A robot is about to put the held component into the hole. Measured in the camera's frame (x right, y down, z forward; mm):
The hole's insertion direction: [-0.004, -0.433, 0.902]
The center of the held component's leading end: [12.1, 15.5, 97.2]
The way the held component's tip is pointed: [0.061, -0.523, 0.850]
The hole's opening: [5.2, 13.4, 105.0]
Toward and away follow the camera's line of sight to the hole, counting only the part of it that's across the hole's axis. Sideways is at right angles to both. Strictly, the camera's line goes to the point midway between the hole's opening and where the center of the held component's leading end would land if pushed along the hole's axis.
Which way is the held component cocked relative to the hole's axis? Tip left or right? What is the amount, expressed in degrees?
right, 5 degrees

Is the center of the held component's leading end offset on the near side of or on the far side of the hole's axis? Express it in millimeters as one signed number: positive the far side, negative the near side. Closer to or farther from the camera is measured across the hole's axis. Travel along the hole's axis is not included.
0

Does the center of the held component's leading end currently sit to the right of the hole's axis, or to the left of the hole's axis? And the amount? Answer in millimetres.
right, 7 mm
